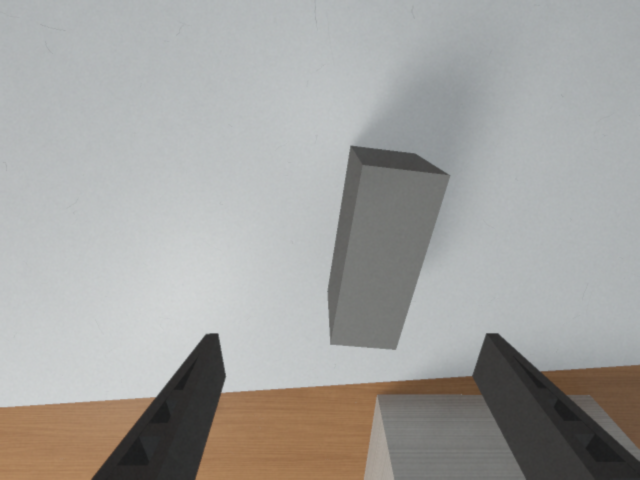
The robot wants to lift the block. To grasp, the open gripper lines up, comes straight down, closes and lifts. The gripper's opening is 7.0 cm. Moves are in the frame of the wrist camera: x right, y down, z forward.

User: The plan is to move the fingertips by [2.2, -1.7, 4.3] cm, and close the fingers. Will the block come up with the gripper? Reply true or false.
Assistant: false

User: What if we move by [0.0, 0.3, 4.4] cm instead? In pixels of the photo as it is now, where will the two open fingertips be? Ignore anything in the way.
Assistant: [257, 321] and [423, 321]

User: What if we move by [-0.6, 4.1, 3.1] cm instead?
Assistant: [232, 433] and [419, 432]
